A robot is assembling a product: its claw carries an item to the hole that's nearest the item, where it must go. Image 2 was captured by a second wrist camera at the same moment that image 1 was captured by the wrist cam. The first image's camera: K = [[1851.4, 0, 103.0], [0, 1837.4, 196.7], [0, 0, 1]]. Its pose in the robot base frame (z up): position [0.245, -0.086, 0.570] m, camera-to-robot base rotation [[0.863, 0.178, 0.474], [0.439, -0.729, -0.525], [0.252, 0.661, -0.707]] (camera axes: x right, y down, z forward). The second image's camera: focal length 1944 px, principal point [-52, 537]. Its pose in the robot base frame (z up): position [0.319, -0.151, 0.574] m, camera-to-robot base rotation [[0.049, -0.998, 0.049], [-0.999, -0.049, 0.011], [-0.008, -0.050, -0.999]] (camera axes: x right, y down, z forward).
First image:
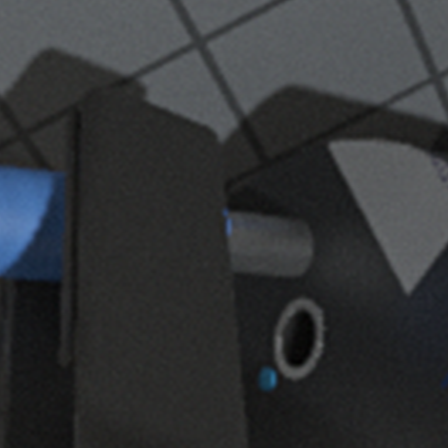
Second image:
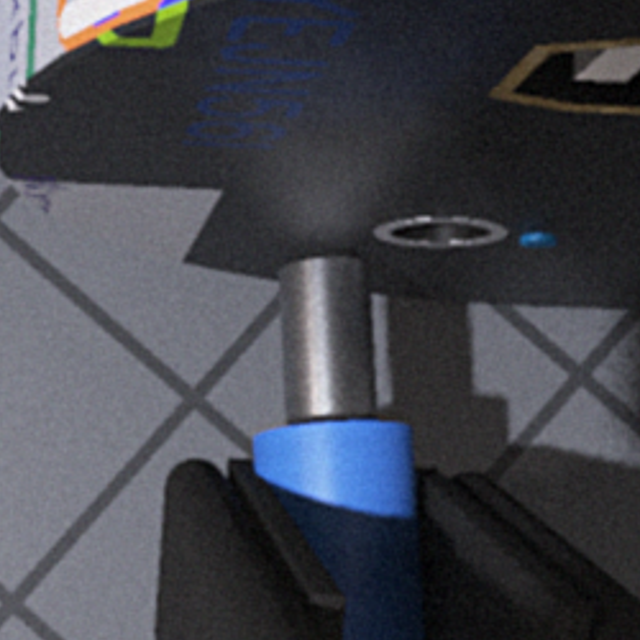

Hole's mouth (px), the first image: [298, 338]
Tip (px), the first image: [303, 248]
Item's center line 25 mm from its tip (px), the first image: [62, 227]
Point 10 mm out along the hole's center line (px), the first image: [208, 322]
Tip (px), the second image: [323, 255]
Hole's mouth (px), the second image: [440, 232]
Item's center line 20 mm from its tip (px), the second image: [340, 582]
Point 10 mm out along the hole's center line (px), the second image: [434, 405]
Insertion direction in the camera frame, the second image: [0.05, -1.00, 0.05]
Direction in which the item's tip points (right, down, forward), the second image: [-0.03, -0.99, 0.10]
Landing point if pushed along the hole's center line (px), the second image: [323, 249]
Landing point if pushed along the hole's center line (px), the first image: [306, 248]
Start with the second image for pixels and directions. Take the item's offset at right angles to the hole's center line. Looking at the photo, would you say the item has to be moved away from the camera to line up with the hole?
No
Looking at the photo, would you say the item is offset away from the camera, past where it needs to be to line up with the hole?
Yes
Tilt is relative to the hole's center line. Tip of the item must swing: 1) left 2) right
2
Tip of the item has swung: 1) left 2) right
1
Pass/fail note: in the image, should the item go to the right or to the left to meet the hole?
To the right
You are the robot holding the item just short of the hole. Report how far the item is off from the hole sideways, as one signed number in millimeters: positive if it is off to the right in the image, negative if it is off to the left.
-6.7 mm
